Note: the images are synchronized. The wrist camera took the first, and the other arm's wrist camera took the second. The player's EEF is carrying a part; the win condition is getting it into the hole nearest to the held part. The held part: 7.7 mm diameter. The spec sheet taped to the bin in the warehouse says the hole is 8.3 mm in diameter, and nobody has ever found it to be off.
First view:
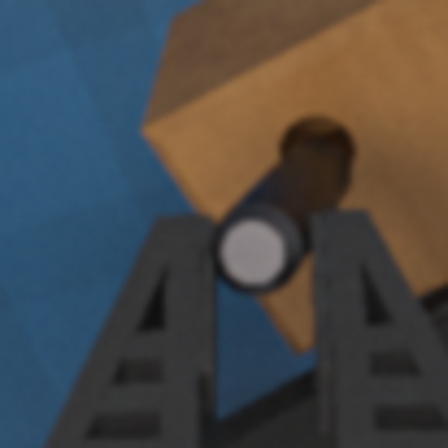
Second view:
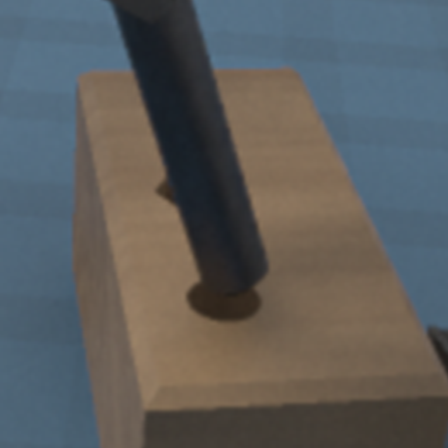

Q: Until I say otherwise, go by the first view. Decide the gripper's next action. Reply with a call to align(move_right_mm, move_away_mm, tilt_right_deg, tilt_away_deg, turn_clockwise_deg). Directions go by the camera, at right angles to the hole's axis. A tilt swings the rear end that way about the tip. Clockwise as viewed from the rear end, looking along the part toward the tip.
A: align(-0.2, -1.3, 6, 18, 0)
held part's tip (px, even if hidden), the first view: (317, 173)
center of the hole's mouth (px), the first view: (317, 150)
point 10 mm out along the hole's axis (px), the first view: (314, 194)
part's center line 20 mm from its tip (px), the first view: (292, 203)
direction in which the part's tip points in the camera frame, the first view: [0.13, -0.03, 0.99]
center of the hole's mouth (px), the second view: (223, 299)
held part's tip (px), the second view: (238, 282)
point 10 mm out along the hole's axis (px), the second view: (232, 223)
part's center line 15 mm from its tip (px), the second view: (202, 165)
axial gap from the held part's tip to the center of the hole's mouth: 0.0027 m
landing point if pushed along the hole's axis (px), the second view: (235, 302)
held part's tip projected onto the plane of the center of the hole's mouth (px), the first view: (317, 161)

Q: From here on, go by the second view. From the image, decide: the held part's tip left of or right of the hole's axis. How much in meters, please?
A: 0.0013 m right

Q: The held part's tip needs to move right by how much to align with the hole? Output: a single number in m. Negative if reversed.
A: -0.0013
